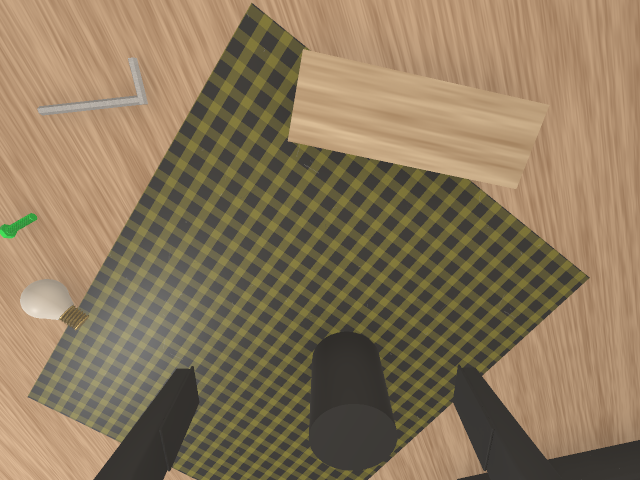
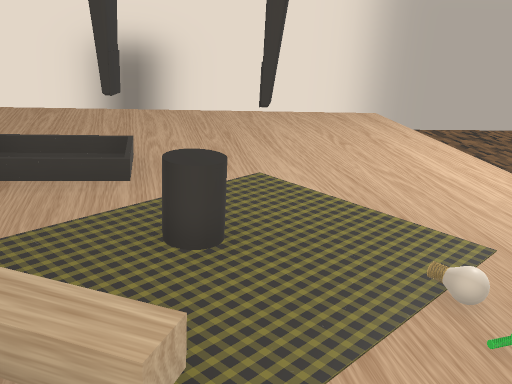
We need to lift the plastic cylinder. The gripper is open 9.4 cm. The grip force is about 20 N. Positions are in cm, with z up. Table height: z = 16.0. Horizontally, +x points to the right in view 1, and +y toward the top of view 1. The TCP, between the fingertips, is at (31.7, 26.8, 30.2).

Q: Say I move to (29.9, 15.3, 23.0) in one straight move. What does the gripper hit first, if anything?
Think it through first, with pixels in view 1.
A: Path of the gripper's tip: (325, 383) to (297, 445)
Height above the table: 14.2 cm to 7.0 cm
After 12.6 cm, a finger hits the plastic cylinder at (372, 451).
Answer: The plastic cylinder

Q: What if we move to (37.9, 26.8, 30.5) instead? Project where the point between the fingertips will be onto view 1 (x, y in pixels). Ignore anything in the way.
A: (500, 391)

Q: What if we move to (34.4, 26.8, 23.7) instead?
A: (376, 296)

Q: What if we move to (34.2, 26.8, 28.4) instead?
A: (386, 352)

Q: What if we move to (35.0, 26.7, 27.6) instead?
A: (400, 342)

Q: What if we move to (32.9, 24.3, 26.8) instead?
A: (349, 374)

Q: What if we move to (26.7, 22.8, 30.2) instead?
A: (200, 464)
